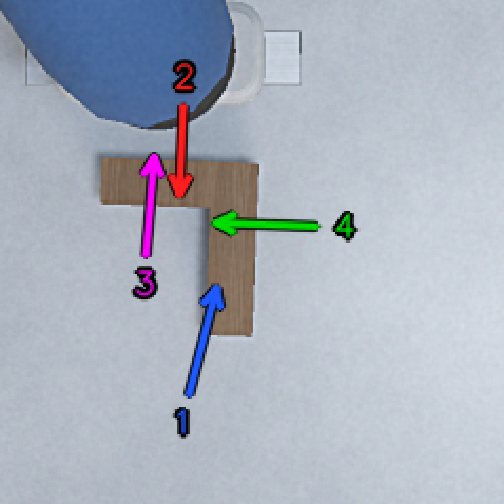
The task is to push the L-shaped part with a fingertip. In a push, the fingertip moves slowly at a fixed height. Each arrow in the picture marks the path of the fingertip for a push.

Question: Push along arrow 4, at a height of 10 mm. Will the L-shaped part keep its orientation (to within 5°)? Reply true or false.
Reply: true

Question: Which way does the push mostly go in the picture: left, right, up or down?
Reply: left

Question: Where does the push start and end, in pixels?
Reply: From [316, 226] to [216, 222]
